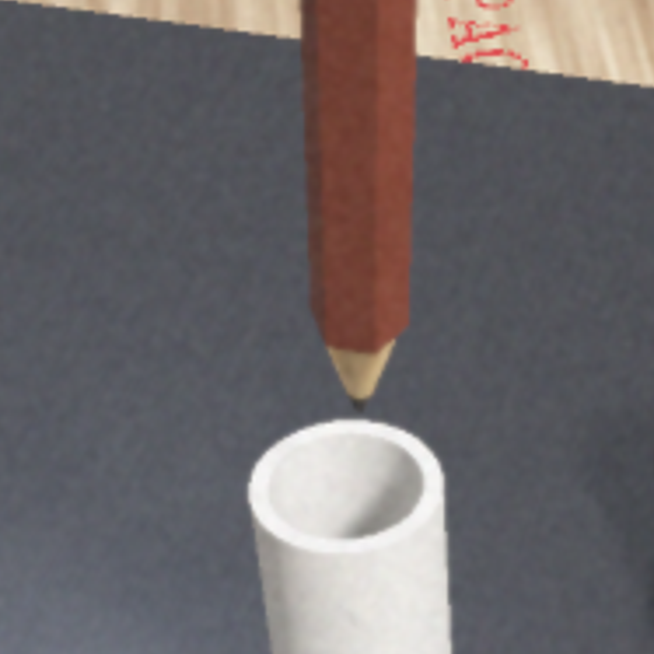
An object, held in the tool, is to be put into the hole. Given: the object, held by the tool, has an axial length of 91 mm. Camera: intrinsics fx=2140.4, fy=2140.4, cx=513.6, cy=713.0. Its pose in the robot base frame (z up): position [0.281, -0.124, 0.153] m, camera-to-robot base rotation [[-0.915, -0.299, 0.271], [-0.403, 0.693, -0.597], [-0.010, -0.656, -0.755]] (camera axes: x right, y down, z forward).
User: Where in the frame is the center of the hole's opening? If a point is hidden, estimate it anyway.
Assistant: [346, 485]
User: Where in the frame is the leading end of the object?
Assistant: [359, 408]
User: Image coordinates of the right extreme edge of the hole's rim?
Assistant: [424, 478]
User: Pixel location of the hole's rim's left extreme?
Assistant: [267, 491]
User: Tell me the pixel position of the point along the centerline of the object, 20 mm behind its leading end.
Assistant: [359, 234]
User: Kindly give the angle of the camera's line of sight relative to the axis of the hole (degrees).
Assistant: 47
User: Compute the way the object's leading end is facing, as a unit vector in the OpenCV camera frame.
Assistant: [-0.06, 0.47, 0.88]
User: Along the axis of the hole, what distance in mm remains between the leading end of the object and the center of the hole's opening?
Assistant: 10.8 mm
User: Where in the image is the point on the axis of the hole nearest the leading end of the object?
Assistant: [336, 383]
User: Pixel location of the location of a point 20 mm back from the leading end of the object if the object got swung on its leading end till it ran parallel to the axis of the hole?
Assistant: [341, 189]
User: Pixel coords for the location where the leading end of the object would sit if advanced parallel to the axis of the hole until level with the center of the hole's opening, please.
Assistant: [368, 510]
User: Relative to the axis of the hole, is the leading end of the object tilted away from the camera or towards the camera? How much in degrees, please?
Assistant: 13° away
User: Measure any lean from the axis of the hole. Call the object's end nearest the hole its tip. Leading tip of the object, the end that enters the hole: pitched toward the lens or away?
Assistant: Away
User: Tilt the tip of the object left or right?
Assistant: Right
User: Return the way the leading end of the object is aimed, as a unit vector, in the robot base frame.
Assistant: [0.16, -0.18, -0.97]
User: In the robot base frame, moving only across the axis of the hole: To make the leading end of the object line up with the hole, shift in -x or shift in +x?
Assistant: +x
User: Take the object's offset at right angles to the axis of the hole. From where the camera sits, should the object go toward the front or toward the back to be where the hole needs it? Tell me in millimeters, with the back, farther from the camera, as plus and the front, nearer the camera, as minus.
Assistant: +3.1 mm
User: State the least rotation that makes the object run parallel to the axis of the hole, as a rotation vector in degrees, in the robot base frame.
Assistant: [10, 9, 0]
